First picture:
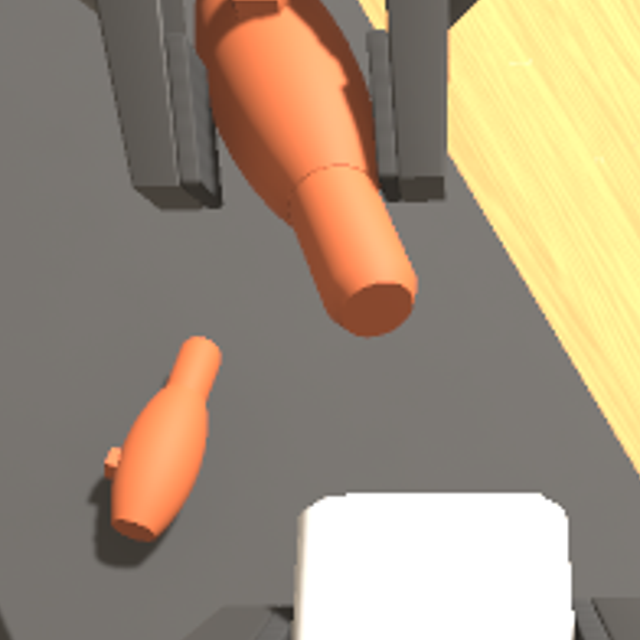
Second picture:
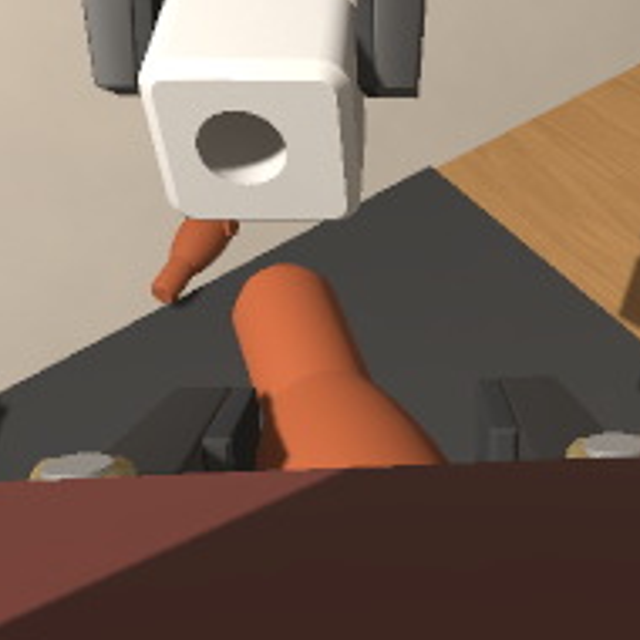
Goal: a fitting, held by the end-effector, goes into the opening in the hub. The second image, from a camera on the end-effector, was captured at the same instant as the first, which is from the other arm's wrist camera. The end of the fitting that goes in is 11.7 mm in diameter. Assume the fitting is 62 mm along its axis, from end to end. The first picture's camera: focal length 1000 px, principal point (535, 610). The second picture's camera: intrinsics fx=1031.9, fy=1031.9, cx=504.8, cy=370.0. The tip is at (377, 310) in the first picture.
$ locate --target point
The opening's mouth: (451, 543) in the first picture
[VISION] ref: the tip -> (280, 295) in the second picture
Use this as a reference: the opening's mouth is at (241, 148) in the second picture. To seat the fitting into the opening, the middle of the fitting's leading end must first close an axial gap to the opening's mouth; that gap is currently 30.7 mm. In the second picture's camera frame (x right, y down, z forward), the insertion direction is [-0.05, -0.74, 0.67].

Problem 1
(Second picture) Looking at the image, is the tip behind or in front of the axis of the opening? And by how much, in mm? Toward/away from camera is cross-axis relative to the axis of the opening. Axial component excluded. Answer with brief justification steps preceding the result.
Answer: The second picture: tip at (280, 295), opening at (241, 148)
The first picture: tip at (377, 310), opening at (451, 543)
Let g be the gap along the axis, d the offset away from the second picture's camera, and s the offset to the right in the second picture
s ≈ 7.4 mm
In the second picture it looks 14.8 mm out along the axis: 0.61 g + 0.79 d - 0.03 s = 14.8
In the first picture it looks 28.1 mm out along the axis: 0.88 g - 0.46 d - 0.13 s = 28.1
Solving: g = 30.6 mm, d = -4.6 mm
So: In front, 4.6 mm
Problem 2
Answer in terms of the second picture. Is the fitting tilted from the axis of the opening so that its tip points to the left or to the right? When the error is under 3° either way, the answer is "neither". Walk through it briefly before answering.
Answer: Tip at (280, 295)
20 mm back along its center line: (327, 425)
If it were straight, that would be at (260, 435)
The difference has a component of 63.8 px to the right
At about 10.16 px/mm, that's 63.8 / 10.16 = 6.3 mm
Its back end leans asin(6.3 / 20) = 18° that way, so its tip points to the left
So: Left
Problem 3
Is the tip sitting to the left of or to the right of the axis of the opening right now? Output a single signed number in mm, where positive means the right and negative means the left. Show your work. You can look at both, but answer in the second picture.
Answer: Tip at (280, 295), opening at (241, 148)
Gap along the axis ≈ 30.7 mm
Pushed straight in, it lands at (302, 133)
Its miss has a component of 57.8 px to the right
Scale that way ≈ 7.79 px/mm
Offset = 57.8 / 7.79 = 7.4 mm
So: +7.4
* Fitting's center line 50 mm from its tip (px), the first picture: (265, 43)
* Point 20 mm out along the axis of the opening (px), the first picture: (449, 395)
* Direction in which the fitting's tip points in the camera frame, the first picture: [0.37, 0.85, -0.37]
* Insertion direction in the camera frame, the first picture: [0.05, 0.91, -0.42]
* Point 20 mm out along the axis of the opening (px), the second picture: (221, 248)
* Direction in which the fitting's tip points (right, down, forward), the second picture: [-0.37, -0.70, 0.61]
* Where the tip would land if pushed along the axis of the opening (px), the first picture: (372, 534)
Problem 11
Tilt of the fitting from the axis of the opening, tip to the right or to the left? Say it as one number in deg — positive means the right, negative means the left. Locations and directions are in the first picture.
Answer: +19
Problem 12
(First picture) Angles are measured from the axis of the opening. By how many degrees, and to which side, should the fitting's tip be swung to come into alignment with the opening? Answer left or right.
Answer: 19 degrees, left
